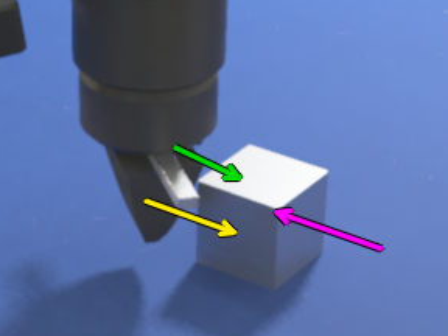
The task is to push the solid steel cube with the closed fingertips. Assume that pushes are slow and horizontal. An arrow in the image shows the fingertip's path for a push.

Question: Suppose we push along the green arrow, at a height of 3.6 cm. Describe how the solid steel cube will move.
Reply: It slides along with almost no turn.
